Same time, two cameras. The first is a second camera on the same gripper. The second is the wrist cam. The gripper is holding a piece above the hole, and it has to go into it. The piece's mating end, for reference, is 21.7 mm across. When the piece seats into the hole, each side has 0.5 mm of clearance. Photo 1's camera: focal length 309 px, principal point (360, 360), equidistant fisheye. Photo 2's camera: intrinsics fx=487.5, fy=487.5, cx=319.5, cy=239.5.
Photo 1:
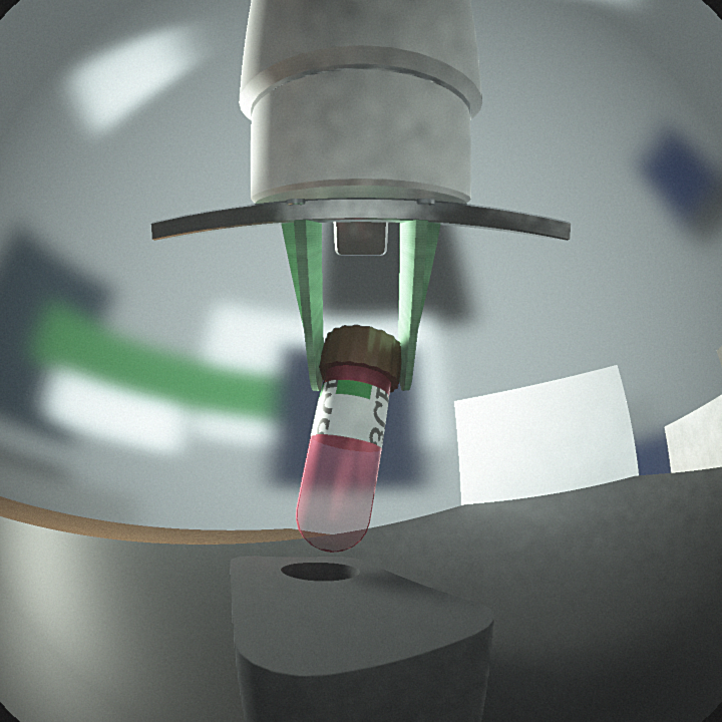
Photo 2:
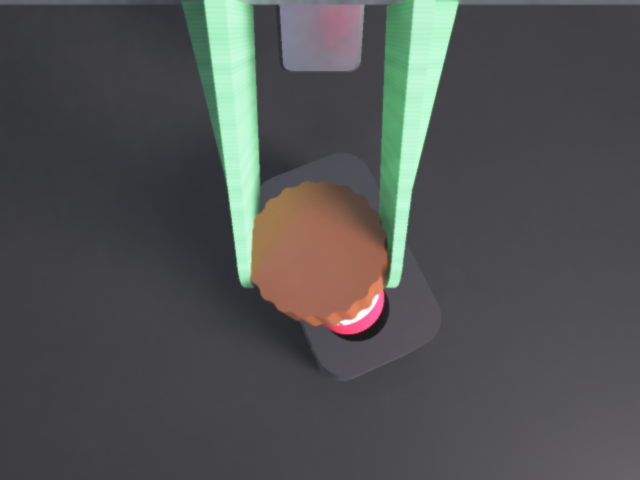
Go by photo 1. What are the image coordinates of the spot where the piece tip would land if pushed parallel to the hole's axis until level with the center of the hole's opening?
(326, 571)

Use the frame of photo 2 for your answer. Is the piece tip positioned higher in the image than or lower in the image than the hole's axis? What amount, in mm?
higher, 0.1 mm

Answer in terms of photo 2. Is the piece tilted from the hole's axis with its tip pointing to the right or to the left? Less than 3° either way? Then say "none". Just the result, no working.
right

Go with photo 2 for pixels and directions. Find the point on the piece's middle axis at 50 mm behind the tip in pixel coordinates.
(328, 267)

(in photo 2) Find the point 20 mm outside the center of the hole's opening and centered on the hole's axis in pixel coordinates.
(359, 294)

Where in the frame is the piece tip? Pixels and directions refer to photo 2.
(350, 302)

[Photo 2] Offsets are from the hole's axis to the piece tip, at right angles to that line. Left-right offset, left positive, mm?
1.9 mm

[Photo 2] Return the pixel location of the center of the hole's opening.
(355, 306)

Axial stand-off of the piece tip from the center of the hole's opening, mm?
6.5 mm

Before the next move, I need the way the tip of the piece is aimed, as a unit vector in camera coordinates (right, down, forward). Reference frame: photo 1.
[-0.16, 0.89, -0.44]

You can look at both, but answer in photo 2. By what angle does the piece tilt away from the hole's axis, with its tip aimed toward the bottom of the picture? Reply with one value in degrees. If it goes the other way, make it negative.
-1.9

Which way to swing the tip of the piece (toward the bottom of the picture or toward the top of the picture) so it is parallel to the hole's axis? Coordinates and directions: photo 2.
down

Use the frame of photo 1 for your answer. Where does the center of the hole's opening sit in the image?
(320, 570)

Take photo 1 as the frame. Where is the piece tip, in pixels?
(326, 550)

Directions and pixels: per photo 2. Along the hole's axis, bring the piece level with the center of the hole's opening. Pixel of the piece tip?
(349, 306)

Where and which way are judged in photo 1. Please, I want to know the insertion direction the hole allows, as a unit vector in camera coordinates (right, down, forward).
[0.00, 0.91, -0.41]

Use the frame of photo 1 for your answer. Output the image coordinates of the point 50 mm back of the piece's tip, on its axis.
(355, 392)

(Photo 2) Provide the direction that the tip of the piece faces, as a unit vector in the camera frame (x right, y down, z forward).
[0.16, 0.28, 0.95]

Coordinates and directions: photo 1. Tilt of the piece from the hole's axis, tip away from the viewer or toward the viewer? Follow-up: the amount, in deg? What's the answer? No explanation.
toward, 0.9°

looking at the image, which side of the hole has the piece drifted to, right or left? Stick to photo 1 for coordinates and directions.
right

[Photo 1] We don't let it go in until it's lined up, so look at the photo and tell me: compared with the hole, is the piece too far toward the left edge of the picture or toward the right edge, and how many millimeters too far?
Toward the right edge, 1.9 mm

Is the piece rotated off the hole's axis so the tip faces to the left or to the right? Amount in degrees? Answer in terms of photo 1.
left, 9.4°

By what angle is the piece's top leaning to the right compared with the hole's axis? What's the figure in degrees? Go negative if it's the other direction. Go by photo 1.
9.4
